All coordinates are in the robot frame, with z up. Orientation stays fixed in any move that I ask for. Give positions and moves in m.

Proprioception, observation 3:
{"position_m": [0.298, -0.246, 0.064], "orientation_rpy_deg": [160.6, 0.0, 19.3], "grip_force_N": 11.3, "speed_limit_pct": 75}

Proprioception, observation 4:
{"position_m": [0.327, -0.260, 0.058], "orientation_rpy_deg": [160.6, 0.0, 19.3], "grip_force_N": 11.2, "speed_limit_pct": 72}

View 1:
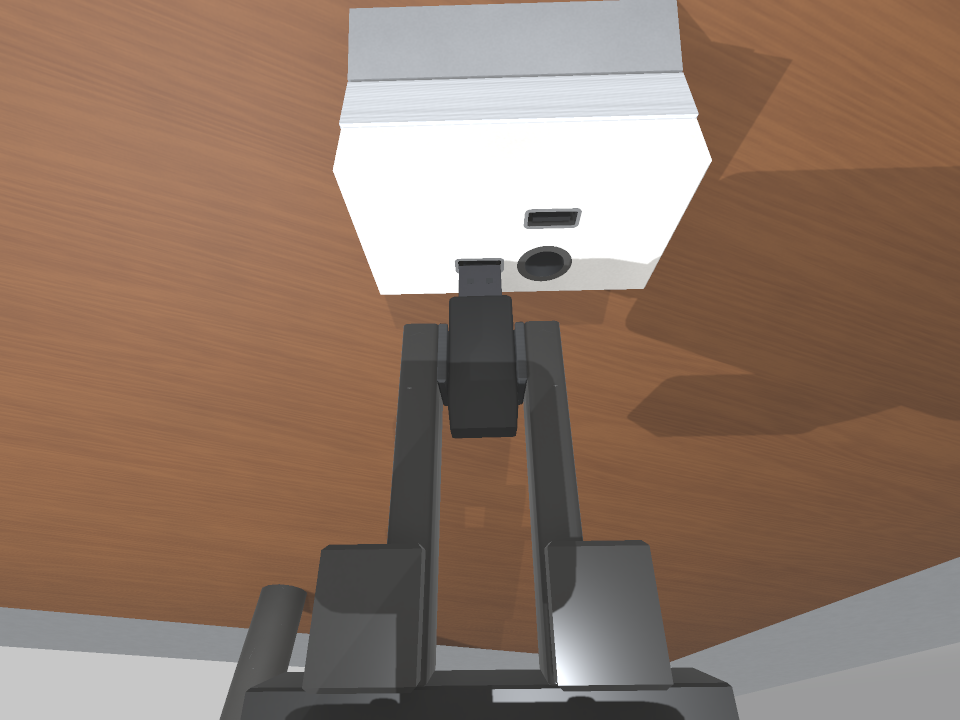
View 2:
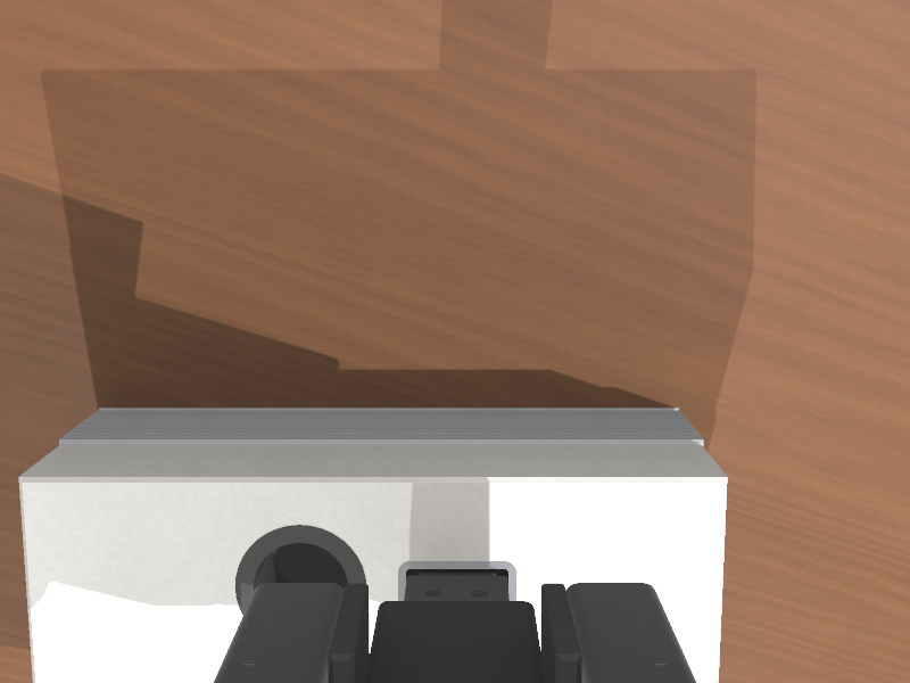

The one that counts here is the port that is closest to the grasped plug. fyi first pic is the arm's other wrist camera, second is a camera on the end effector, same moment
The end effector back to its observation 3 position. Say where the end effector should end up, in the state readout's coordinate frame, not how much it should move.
[0.298, -0.246, 0.064]
